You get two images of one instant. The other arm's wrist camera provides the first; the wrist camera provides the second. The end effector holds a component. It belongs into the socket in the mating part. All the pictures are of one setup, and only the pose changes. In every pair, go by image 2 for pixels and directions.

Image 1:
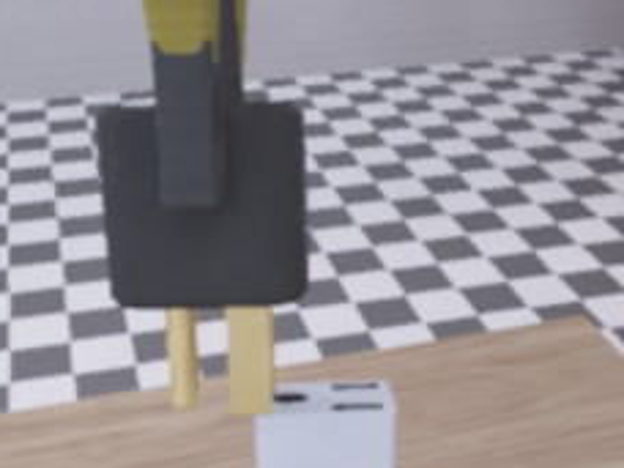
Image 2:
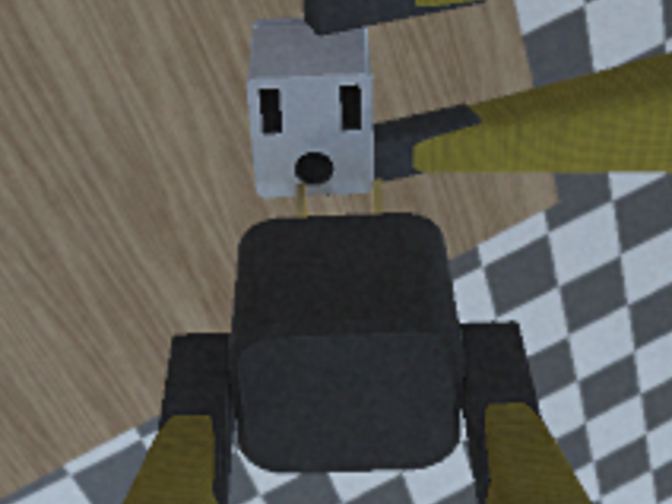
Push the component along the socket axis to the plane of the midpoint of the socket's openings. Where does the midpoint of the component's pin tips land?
[340, 220]
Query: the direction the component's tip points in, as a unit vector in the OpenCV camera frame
[0.00, -0.61, 0.79]
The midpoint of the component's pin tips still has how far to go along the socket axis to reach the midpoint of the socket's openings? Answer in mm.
0.1 mm

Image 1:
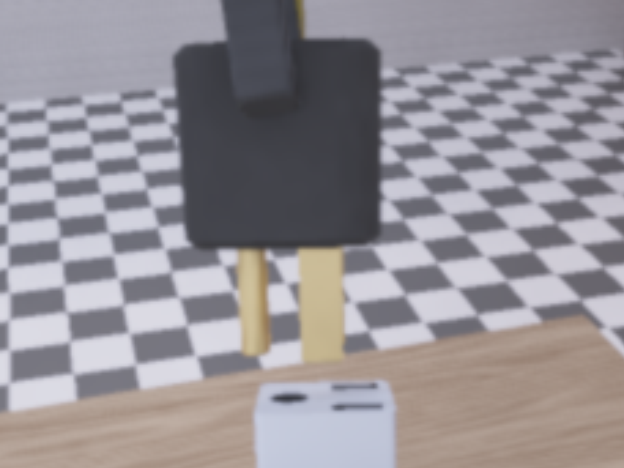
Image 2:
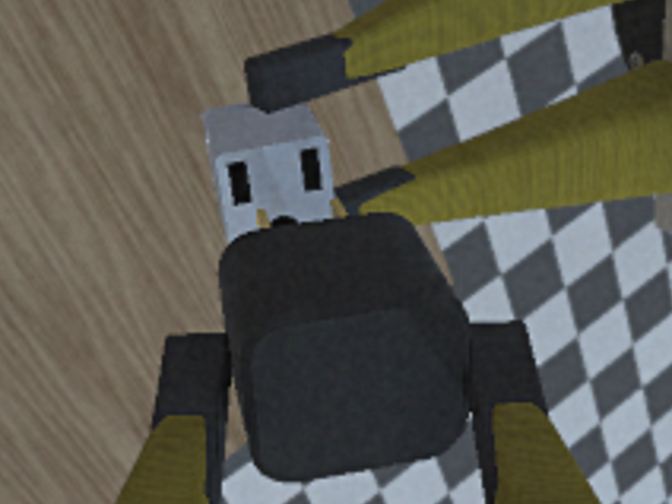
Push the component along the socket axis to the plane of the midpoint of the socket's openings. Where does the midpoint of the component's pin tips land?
[292, 226]
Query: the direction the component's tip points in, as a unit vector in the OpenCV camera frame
[-0.19, -0.48, 0.86]
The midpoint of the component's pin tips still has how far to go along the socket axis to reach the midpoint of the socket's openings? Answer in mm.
7.9 mm
